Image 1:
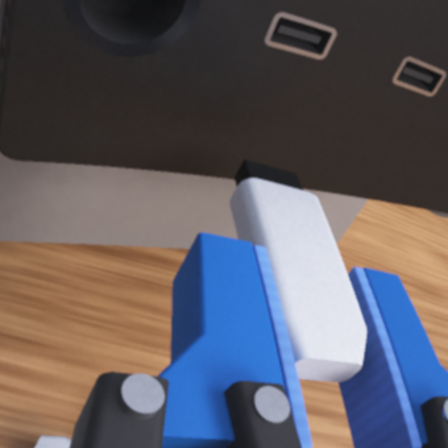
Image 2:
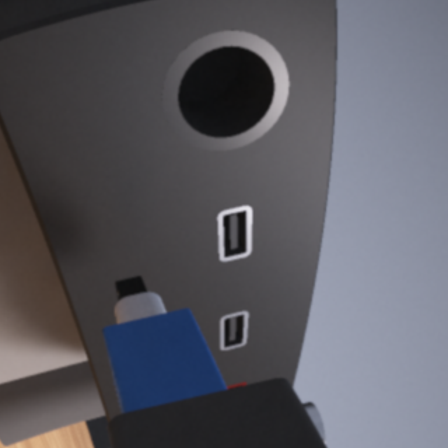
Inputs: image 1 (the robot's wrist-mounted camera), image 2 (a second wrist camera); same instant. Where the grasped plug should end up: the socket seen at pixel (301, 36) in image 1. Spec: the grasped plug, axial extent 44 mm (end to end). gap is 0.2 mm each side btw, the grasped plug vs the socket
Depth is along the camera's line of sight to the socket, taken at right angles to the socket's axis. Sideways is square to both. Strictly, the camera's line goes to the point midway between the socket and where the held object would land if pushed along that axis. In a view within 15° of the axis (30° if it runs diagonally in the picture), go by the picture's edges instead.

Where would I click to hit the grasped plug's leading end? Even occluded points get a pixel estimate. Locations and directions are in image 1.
(265, 175)
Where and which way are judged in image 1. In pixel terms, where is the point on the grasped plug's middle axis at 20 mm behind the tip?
(290, 249)
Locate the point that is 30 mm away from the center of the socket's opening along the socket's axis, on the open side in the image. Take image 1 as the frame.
(379, 128)
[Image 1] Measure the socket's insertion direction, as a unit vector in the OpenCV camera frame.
[-0.15, -0.80, 0.57]
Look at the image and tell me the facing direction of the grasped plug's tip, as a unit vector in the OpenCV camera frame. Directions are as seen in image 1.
[-0.02, -0.80, 0.61]
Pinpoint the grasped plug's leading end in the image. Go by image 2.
(132, 301)
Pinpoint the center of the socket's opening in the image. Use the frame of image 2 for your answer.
(235, 234)
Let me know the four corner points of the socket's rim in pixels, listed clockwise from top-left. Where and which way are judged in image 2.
(222, 215), (247, 209), (246, 252), (223, 258)
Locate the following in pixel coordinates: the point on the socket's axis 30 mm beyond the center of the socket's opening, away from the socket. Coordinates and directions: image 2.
(293, 349)
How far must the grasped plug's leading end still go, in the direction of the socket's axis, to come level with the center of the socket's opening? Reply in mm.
12.4 mm
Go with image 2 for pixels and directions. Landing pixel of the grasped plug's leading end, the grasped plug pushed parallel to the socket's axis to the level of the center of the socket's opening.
(116, 257)
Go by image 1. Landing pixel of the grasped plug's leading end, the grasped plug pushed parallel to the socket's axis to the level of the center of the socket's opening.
(245, 137)
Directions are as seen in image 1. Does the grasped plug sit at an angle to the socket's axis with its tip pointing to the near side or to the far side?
Far side
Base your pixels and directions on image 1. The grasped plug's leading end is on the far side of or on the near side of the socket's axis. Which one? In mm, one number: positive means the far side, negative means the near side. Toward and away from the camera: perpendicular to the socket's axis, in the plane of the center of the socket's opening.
14.0
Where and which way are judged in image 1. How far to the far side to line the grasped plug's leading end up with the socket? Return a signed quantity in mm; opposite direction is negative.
-14.0
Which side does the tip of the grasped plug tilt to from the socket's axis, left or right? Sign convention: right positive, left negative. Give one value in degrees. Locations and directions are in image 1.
5
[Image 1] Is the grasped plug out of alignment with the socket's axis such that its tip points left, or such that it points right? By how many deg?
Right, 5 degrees
